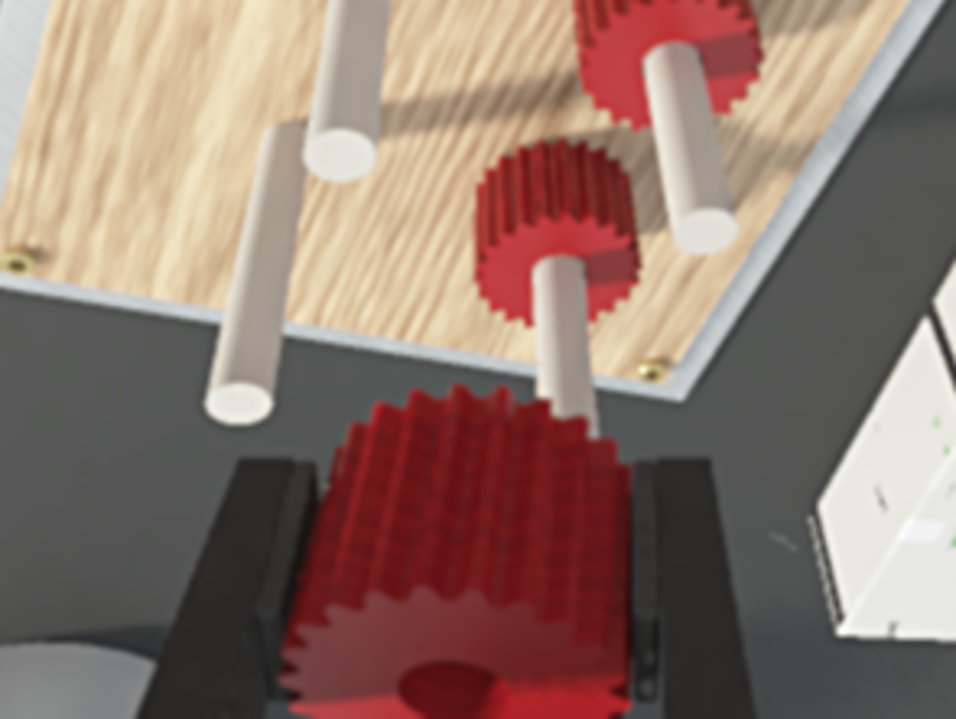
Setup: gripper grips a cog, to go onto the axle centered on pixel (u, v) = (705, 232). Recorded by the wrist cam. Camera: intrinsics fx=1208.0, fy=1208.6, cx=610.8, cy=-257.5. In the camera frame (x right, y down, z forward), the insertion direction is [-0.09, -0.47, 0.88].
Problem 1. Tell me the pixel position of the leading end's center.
(484,485)
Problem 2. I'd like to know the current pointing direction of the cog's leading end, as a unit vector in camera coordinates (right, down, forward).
[0.05, -0.44, 0.90]
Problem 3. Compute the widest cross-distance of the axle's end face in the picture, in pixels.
65 px
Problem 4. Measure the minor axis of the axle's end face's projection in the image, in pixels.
44 px
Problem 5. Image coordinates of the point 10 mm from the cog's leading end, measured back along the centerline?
(468,596)
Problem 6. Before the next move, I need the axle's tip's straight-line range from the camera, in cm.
17.6 cm
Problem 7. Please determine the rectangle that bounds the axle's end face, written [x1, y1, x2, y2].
[673, 209, 737, 254]
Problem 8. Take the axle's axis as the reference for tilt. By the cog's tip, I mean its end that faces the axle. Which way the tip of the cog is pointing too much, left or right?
It points too much to the right.
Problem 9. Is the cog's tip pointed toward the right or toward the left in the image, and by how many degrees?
Toward the right, 8°
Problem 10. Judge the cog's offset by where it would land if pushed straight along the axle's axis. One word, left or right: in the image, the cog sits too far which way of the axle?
left
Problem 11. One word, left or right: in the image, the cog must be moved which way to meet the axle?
right
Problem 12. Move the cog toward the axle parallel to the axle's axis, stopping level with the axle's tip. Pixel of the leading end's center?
(483,161)
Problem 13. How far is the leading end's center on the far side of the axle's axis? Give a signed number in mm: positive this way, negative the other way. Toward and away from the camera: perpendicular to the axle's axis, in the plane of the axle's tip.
-18.2
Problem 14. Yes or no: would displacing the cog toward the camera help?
No
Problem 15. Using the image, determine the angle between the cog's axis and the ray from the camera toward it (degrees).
58 degrees
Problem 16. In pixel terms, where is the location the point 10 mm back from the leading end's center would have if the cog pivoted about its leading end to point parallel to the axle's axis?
(484,598)
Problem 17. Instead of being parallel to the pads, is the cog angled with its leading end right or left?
right
